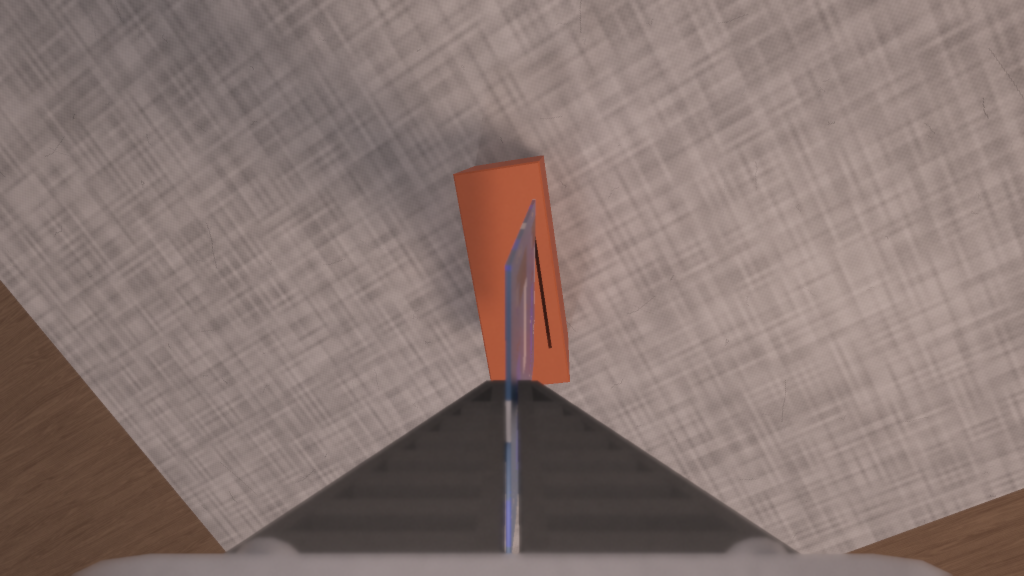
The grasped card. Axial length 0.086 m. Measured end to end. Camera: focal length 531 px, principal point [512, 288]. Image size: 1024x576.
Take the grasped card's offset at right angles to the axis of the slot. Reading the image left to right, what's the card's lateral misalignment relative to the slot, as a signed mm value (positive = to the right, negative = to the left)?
-1.4 mm
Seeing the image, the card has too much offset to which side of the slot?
The left
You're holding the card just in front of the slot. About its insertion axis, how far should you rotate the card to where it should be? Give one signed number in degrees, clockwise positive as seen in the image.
-9°
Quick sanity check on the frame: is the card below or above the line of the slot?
Above
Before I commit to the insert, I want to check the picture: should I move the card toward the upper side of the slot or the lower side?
Move it toward the lower side in the picture.
